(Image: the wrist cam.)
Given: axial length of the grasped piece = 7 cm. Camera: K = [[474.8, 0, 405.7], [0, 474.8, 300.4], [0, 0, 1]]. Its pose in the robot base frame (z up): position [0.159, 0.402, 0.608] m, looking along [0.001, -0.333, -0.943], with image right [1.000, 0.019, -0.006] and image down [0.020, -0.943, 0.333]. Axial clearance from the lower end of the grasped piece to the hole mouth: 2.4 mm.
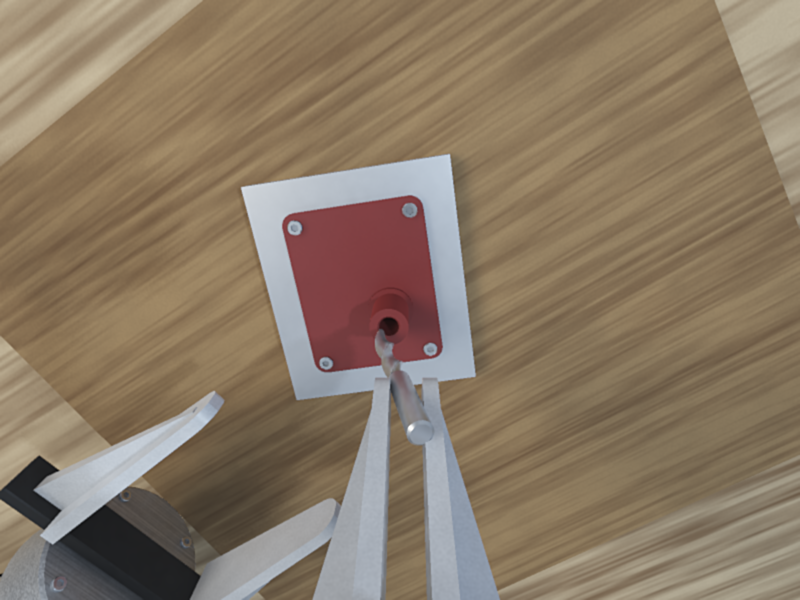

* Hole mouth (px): [388, 327]
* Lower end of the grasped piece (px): [381, 337]
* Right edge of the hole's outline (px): [398, 328]
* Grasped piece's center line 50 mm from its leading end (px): [405, 397]
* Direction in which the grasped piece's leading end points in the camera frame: [-0.19, -0.26, 0.95]
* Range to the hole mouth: 18.1 cm
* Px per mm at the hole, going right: 2.6
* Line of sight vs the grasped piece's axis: 21.2 degrees
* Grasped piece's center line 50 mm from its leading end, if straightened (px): [371, 410]
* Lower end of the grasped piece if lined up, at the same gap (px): [388, 329]
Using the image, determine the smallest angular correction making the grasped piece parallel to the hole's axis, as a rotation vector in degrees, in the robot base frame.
[4, -11, 0]
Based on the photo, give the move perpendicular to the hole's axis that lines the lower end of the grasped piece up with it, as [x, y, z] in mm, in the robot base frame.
[2.9, 3.3, 0.0]
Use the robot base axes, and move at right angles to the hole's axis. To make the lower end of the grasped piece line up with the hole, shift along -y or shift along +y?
+y
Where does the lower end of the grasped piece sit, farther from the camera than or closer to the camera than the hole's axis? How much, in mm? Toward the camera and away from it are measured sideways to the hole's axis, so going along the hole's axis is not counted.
Farther, 3.6 mm
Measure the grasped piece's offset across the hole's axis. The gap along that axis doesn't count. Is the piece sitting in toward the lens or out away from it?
out
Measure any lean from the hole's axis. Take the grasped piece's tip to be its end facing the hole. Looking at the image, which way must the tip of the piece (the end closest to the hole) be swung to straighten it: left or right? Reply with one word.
right
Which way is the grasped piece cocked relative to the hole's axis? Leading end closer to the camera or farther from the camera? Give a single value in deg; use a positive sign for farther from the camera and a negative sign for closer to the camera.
+5.4
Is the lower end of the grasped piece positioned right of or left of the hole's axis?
Left
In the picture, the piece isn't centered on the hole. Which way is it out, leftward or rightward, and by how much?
Leftward, 2.5 mm
